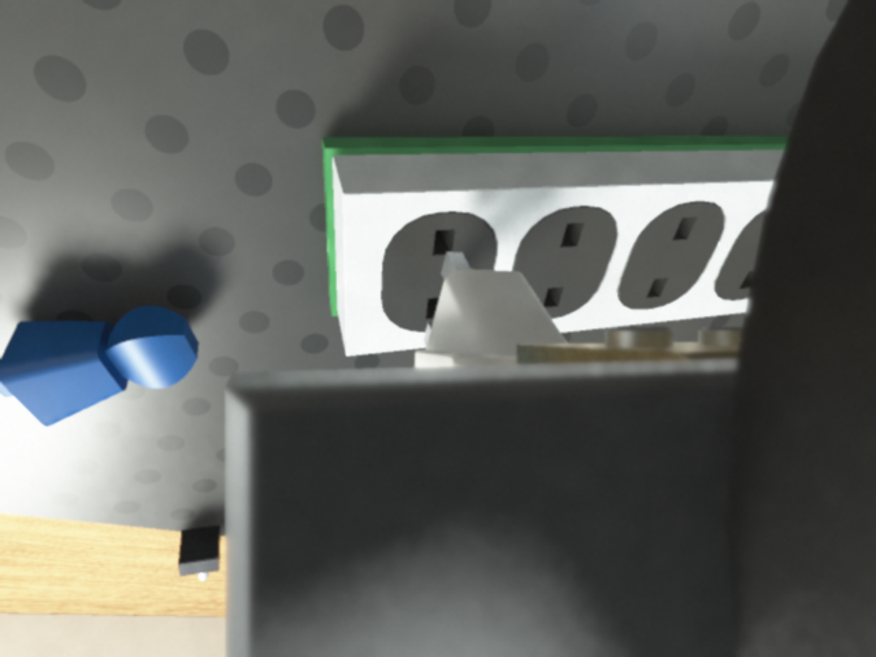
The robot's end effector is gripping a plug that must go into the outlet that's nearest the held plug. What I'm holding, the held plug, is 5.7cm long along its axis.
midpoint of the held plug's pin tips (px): (441, 297)
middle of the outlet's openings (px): (439, 277)
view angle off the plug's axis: 41 degrees
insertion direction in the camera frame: [-0.26, -0.65, 0.71]
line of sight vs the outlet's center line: 40 degrees
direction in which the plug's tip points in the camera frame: [-0.26, -0.64, 0.72]
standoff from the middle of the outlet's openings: 10.0 mm
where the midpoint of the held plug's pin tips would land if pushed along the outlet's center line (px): (431, 275)
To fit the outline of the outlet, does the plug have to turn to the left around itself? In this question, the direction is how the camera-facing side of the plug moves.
yes
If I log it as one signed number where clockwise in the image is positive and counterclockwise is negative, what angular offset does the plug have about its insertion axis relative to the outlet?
7°
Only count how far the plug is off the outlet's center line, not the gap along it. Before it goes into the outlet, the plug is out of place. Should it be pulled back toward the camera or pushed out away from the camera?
Pushed out
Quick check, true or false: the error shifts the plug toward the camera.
True
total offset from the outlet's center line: 2.5 mm
